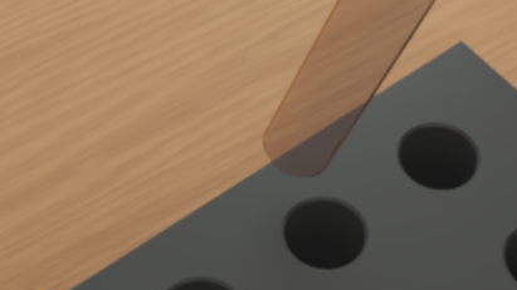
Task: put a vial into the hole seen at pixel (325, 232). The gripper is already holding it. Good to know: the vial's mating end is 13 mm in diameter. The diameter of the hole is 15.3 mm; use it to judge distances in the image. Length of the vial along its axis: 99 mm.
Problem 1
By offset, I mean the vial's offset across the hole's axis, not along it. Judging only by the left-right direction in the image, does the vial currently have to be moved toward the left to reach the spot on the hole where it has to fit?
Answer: No
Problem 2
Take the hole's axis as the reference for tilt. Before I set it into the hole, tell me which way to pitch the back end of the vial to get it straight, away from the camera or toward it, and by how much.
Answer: Toward the camera by 2.9°
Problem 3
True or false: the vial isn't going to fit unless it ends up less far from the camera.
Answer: True
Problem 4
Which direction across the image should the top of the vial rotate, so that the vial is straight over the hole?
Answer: Left
